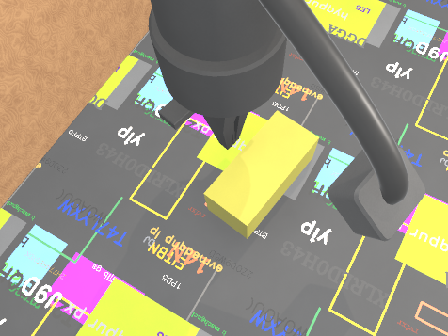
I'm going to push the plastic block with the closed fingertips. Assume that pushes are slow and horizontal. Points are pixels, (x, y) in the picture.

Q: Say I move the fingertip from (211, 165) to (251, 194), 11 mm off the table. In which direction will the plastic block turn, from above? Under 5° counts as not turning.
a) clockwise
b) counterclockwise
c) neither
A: b
